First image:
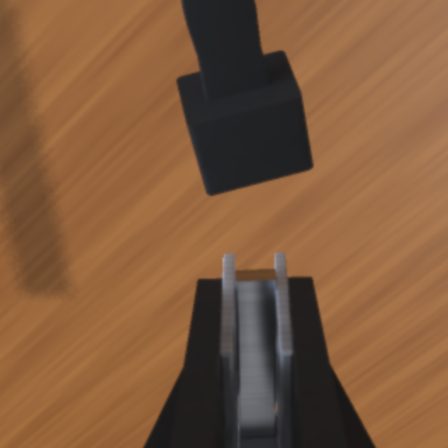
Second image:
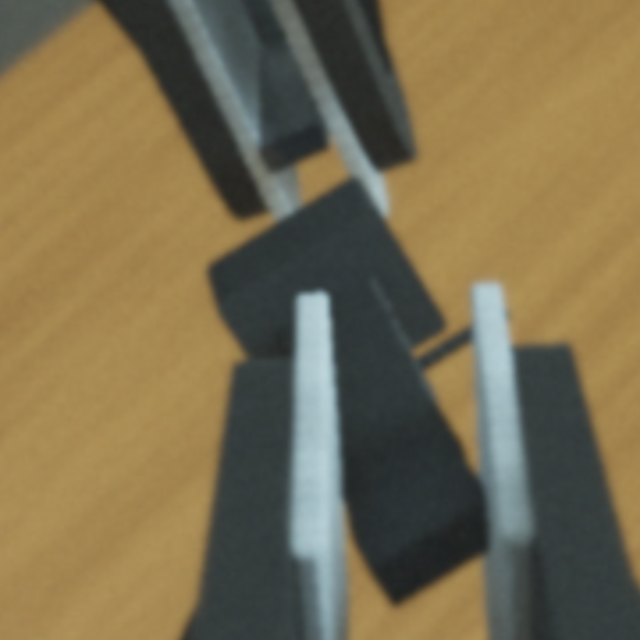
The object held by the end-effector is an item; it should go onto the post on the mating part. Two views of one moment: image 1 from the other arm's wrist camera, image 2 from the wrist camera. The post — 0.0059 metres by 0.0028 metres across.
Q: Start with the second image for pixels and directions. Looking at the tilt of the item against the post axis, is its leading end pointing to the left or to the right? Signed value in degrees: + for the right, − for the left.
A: -6

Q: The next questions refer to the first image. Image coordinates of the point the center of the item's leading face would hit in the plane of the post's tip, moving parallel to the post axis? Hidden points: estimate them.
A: (254, 257)

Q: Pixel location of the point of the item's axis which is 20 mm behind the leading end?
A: (222, 24)

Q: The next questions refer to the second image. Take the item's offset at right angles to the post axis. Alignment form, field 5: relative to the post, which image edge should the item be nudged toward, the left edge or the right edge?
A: Left edge

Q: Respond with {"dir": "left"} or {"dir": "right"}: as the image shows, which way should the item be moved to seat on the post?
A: {"dir": "left"}

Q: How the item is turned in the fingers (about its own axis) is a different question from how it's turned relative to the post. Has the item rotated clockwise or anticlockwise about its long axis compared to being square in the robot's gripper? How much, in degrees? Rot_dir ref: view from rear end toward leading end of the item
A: Anticlockwise, 27°

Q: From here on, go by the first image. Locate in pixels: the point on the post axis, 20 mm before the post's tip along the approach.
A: (255, 149)

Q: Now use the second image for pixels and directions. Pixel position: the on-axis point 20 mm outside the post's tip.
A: (293, 253)

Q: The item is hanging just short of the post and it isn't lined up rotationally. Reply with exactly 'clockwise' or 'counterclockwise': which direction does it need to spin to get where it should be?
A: clockwise

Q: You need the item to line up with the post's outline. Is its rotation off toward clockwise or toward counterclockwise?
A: It's off toward counterclockwise.

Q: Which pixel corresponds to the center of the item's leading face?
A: (315, 277)

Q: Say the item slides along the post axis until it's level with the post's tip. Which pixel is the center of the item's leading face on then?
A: (314, 191)

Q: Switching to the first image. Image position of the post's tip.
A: (255, 275)

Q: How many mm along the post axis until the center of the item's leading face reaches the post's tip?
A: 16.2 mm

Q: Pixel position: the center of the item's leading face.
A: (253, 158)

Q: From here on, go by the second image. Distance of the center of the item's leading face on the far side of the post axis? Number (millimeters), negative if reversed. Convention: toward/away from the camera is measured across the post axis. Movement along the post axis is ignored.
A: 4.0

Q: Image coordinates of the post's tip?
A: (293, 149)

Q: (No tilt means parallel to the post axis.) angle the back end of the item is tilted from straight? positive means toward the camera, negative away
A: +11°

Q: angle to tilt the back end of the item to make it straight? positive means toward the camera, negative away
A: -11°

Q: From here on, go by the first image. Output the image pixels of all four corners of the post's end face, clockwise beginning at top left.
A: (234, 270), (275, 268), (277, 279), (235, 281)
